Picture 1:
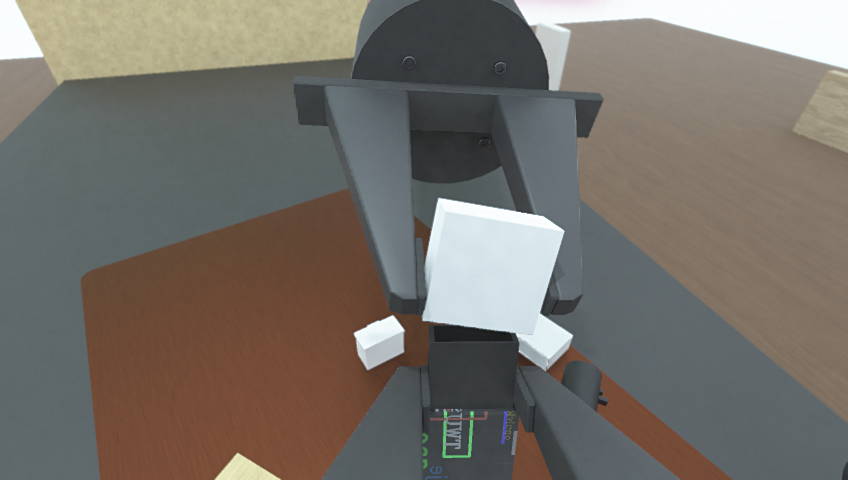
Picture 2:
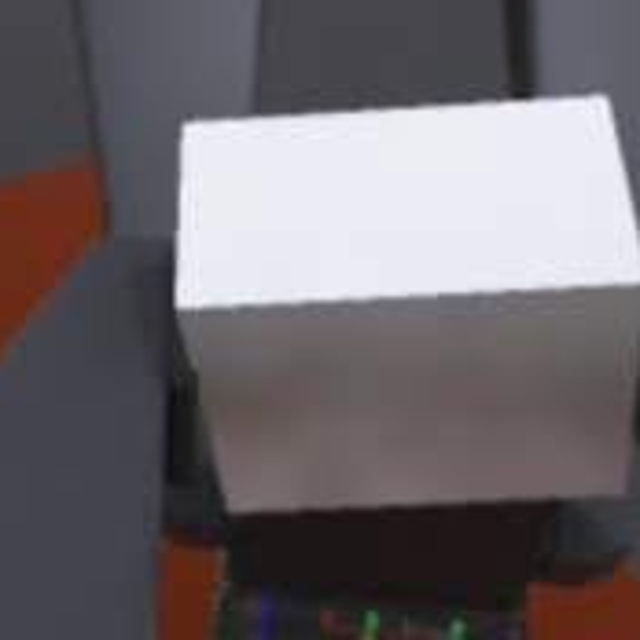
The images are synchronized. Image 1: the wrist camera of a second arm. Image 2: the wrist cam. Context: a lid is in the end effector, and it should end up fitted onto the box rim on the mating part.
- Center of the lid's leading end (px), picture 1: (473, 315)
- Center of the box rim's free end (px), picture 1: (472, 333)
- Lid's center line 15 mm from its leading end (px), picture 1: (486, 262)
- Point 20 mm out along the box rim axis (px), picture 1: (476, 262)
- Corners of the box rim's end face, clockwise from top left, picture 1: (428, 325), (512, 325), (519, 342), (429, 342)
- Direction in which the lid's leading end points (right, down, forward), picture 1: [-0.19, 0.94, 0.30]
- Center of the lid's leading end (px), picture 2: (416, 413)
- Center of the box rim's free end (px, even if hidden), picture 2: (410, 420)
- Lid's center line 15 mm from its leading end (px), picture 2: (408, 304)
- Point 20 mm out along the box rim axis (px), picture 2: (451, 265)
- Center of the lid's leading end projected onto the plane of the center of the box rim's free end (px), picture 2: (408, 443)
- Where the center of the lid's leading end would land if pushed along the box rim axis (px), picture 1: (472, 329)
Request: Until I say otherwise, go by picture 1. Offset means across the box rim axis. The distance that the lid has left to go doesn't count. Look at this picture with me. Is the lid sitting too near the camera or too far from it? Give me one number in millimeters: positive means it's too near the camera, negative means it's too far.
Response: -1.9 mm
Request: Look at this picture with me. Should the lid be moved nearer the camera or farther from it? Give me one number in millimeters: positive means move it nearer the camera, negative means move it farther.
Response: +1.9 mm
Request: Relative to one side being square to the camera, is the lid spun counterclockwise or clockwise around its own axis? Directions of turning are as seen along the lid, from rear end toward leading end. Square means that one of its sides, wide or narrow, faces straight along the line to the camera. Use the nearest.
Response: Counterclockwise
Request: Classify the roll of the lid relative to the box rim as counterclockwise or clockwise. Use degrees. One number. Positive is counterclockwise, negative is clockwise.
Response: 4
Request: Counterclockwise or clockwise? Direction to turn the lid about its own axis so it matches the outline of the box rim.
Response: Clockwise
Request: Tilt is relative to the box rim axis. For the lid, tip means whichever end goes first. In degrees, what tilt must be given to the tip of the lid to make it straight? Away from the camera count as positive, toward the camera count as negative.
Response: +5°
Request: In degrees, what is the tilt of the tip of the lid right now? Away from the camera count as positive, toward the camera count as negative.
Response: -5°
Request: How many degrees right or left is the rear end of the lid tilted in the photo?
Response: 10° right.
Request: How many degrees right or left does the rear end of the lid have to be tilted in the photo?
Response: 10° left.
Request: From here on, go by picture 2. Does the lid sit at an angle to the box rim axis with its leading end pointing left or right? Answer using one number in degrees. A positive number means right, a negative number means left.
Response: 9
